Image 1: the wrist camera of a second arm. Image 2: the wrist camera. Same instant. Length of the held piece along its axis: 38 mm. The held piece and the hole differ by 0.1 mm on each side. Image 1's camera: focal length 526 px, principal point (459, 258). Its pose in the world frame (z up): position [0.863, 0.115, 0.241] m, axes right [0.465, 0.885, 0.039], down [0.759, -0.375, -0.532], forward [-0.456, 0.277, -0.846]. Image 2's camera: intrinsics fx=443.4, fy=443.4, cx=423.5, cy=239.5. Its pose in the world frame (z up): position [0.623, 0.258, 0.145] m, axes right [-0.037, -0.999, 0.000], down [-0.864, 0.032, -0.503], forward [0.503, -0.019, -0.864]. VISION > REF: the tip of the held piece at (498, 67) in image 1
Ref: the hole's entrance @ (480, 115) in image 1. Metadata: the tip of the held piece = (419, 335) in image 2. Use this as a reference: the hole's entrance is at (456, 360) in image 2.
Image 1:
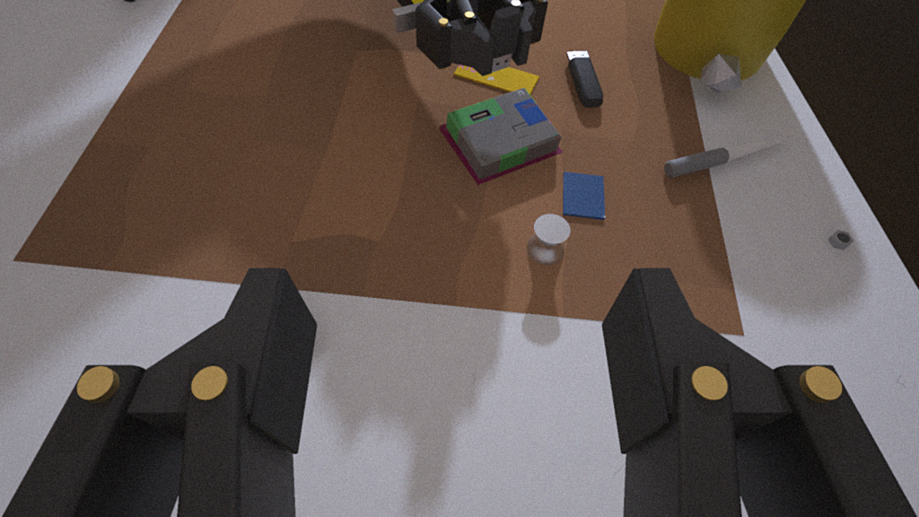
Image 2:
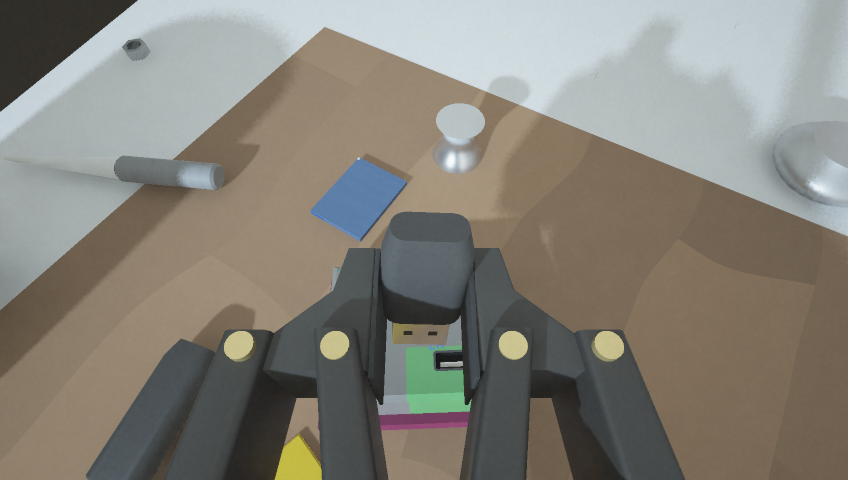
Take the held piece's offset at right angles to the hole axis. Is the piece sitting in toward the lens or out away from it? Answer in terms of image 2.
in
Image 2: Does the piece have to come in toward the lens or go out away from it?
out
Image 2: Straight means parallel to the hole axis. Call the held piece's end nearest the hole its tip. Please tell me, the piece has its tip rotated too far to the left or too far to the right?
Too far to the left.
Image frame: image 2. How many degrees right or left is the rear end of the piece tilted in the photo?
3° right.
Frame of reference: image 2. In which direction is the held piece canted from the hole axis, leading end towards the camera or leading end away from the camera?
Towards
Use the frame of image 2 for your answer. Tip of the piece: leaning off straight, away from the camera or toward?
Toward
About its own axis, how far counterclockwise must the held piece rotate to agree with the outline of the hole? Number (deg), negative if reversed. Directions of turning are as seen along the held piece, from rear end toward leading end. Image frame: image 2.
2
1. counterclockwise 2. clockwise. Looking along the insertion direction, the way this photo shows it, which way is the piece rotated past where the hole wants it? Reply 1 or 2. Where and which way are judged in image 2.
2
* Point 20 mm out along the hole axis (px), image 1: (484, 90)
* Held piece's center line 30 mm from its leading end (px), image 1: (505, 24)
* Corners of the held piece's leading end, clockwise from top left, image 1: (487, 67), (506, 61), (510, 66), (491, 73)
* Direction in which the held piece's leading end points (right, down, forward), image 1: [-0.05, 0.40, 0.92]
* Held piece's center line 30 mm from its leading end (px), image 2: (427, 257)
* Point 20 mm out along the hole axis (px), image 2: (461, 332)
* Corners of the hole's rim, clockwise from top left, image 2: (435, 352), (477, 351), (479, 367), (436, 368)
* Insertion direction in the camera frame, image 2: [0.00, 0.57, 0.82]
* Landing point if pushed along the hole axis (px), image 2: (420, 377)
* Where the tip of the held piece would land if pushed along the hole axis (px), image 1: (492, 105)
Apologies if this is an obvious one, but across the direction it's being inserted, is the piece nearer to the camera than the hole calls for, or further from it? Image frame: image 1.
further
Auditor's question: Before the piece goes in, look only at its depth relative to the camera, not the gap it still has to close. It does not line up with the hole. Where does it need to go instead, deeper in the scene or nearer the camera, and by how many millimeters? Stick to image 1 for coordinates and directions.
Nearer the camera, 10 mm
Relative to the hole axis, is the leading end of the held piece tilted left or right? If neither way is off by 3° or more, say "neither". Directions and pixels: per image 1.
neither
